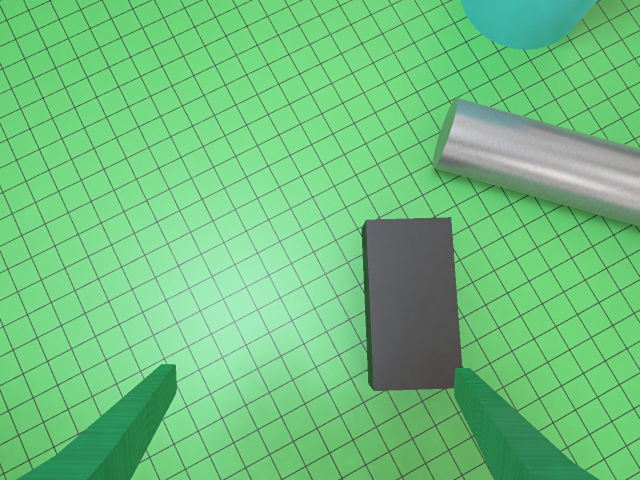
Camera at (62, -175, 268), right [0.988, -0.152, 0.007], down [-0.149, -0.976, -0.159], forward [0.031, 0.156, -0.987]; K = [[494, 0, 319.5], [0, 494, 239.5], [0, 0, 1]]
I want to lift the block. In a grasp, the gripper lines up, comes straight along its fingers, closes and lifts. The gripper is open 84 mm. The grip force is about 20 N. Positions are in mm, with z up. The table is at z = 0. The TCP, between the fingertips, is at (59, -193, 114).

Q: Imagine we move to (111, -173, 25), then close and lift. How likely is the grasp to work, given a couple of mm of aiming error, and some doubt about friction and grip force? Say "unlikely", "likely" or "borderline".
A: borderline
